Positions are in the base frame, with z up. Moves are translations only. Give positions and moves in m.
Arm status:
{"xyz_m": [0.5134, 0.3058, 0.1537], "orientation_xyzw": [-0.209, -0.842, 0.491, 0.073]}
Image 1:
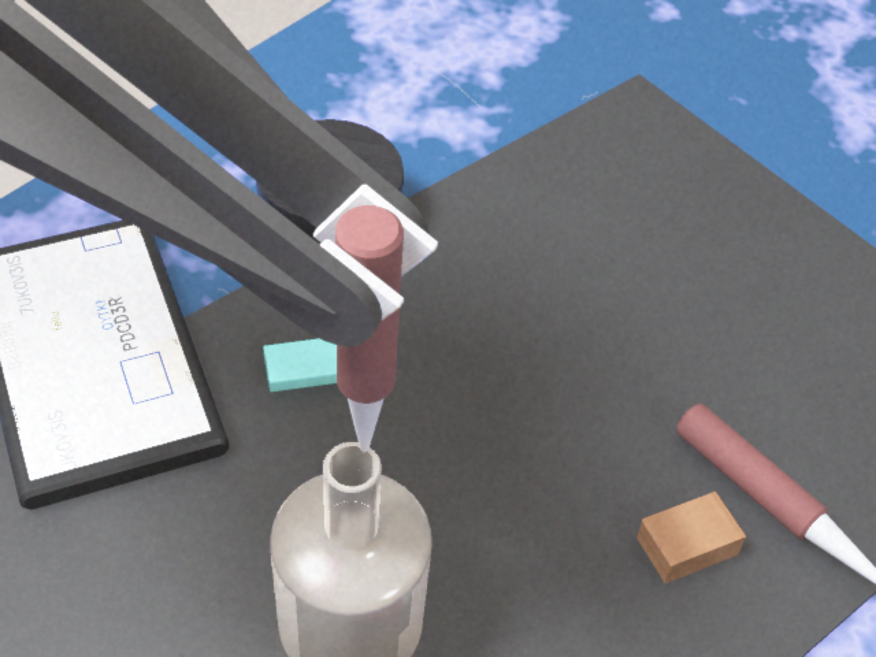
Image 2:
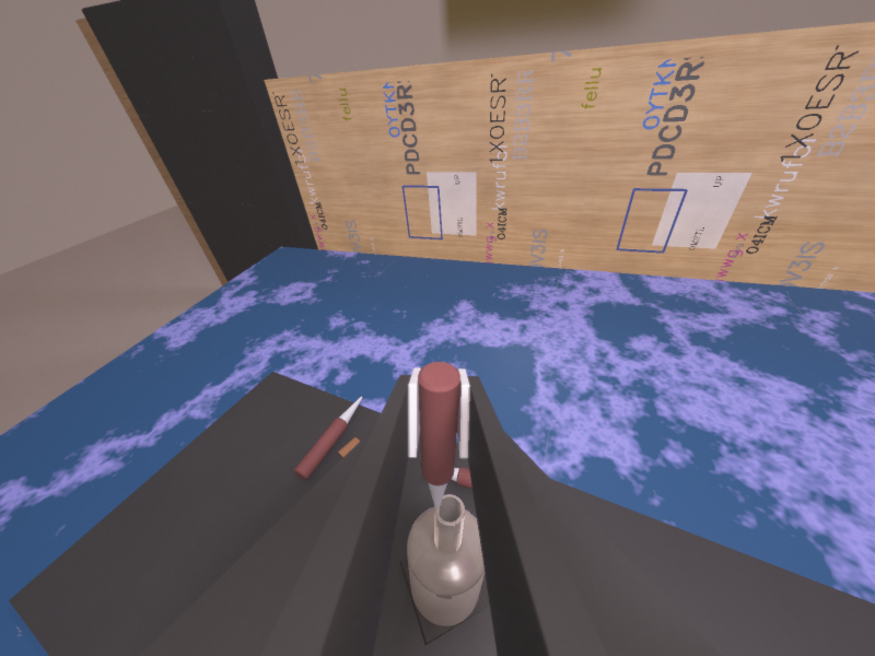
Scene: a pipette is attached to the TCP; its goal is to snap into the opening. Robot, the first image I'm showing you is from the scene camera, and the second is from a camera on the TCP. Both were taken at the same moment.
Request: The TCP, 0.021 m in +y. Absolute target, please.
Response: [0.5134, 0.3268, 0.1537]
